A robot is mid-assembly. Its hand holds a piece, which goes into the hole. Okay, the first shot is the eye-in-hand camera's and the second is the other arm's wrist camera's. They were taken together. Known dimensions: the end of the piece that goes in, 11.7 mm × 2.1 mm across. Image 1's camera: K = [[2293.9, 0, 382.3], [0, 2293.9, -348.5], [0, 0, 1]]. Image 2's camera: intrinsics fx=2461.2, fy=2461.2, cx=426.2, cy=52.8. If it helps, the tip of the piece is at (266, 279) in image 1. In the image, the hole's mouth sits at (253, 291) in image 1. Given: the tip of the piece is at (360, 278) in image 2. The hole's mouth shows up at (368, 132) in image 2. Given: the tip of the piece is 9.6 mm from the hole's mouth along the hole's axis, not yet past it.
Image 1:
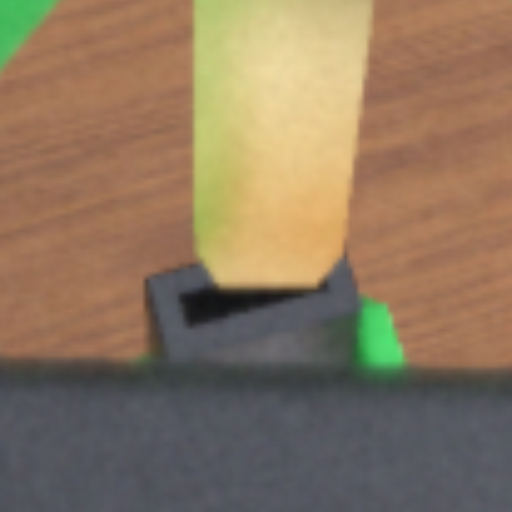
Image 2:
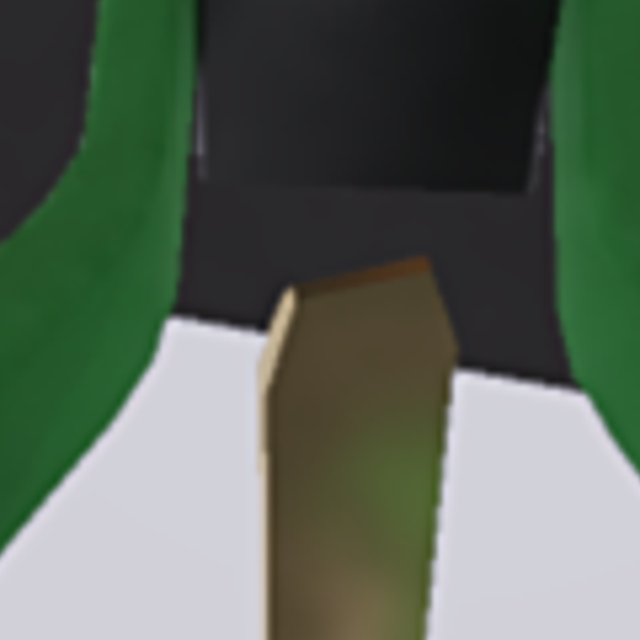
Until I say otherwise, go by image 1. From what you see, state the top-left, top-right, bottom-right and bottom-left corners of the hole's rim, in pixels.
(177, 294), (319, 256), (329, 289), (186, 328)

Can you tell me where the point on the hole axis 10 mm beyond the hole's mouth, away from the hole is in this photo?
(257, 245)

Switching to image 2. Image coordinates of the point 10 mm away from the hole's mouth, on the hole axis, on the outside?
(362, 239)

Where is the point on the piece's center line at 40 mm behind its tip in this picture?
(345, 608)

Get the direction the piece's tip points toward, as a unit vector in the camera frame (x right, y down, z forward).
[0.05, -0.64, -0.77]

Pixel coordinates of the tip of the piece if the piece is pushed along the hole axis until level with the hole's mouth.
(366, 175)

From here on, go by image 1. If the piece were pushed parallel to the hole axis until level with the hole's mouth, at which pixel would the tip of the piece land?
(263, 323)

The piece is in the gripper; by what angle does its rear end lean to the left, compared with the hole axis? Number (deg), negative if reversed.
0

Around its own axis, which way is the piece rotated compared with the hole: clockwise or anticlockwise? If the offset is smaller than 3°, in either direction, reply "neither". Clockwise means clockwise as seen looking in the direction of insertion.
clockwise

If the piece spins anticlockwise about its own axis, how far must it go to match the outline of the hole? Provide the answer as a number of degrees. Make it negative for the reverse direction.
17

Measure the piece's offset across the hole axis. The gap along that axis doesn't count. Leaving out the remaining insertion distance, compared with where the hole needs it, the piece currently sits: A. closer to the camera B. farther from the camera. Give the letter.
A

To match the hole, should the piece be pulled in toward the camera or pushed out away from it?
Pushed out
